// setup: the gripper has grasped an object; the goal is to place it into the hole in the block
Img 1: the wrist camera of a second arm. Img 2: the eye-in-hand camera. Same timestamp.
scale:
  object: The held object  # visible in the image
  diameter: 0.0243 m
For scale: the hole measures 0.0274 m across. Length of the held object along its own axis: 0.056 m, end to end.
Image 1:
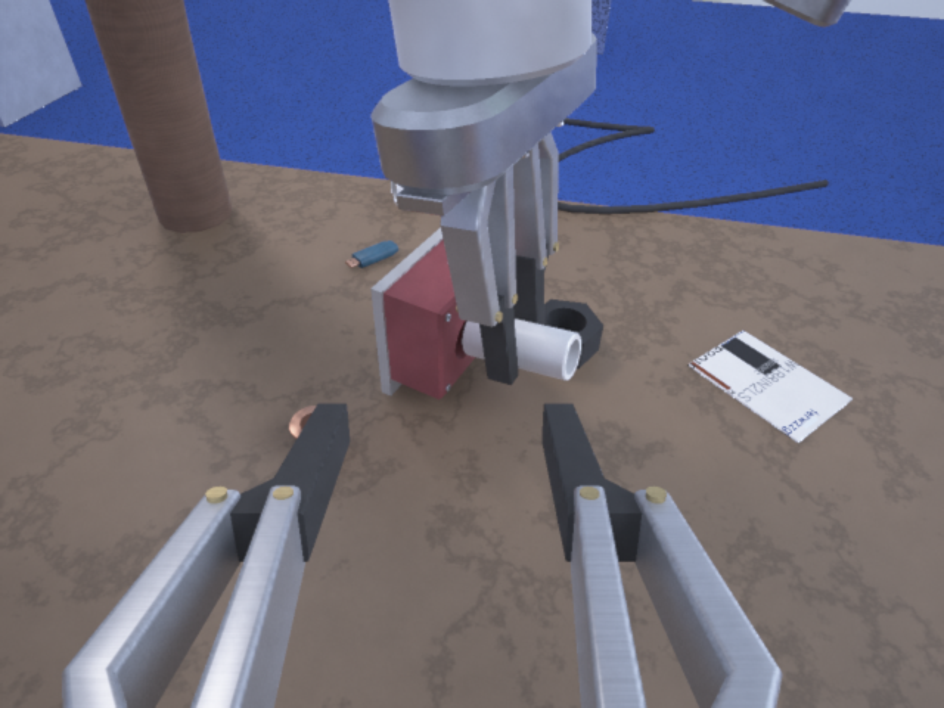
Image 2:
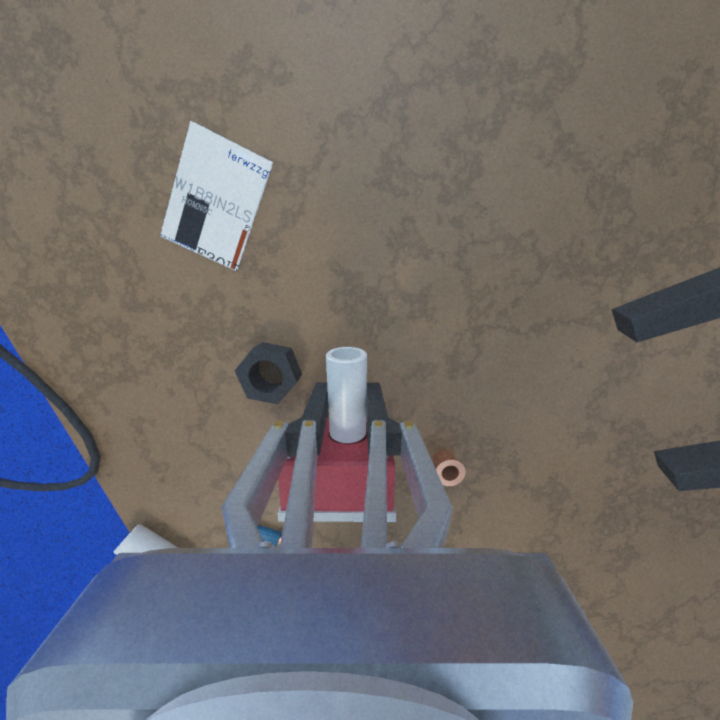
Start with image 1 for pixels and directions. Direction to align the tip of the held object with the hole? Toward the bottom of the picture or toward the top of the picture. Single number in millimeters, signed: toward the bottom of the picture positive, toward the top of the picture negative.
2.3

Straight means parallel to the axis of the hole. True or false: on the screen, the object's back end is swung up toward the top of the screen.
True

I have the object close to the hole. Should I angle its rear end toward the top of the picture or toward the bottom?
Bottom

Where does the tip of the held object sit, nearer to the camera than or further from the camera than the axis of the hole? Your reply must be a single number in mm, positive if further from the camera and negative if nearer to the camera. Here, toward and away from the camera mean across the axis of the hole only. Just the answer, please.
-1.8

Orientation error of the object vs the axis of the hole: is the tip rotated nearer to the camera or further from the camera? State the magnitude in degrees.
Further, 5.5°

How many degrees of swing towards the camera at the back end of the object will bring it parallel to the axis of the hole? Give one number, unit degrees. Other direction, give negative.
-5.5
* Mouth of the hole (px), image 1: [468, 335]
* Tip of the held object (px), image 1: [474, 333]
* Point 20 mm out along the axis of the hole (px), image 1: [501, 348]
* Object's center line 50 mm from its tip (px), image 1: [561, 354]
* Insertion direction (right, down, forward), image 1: [-0.88, -0.34, 0.34]
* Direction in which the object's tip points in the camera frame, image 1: [-0.87, -0.23, 0.43]
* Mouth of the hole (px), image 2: [348, 433]
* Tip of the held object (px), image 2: [347, 431]
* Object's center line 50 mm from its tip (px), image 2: [346, 362]
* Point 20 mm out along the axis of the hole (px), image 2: [348, 406]
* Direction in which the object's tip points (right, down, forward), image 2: [0.00, 0.92, 0.39]
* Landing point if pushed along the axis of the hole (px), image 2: [348, 435]
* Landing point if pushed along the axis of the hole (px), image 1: [468, 331]

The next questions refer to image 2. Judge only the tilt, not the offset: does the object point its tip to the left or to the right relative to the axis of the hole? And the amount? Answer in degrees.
Right, 0.6°
